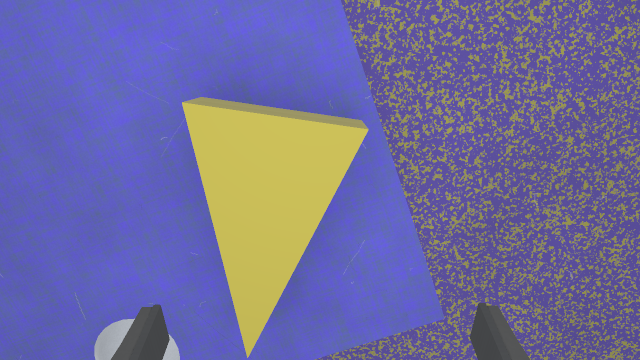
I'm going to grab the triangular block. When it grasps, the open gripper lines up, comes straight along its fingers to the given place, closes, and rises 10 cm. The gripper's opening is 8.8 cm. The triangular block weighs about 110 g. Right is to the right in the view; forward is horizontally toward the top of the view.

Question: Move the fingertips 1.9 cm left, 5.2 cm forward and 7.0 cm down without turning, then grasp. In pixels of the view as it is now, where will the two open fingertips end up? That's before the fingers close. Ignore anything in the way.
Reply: (166, 112) and (379, 111)

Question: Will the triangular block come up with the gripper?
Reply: Yes.
